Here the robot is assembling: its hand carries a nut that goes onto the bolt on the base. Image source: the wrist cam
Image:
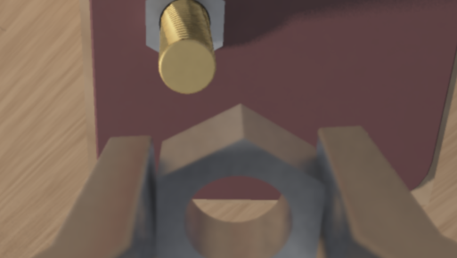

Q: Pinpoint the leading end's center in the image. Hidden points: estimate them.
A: [235, 181]

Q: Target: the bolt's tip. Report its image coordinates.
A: [187, 67]

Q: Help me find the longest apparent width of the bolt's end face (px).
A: 57

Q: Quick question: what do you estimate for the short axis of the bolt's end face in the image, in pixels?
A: 54

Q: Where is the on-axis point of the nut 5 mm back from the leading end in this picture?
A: [236, 204]

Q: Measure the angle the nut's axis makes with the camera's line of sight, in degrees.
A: 29

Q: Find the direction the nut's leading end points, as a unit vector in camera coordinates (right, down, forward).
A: [0.06, -0.46, 0.88]

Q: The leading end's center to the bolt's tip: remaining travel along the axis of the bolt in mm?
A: 43.0 mm

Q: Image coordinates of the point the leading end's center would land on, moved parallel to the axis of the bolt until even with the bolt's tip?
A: [213, 57]

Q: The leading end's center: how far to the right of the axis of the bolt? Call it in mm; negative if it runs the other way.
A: 4.5

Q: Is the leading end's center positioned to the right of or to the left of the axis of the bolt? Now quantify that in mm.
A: 4.5 mm right

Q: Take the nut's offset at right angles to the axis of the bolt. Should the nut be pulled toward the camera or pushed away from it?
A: pushed

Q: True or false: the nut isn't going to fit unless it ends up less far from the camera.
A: False

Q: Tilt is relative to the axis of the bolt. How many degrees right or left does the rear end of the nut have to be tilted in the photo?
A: 3° right.

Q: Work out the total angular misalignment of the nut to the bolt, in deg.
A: 3
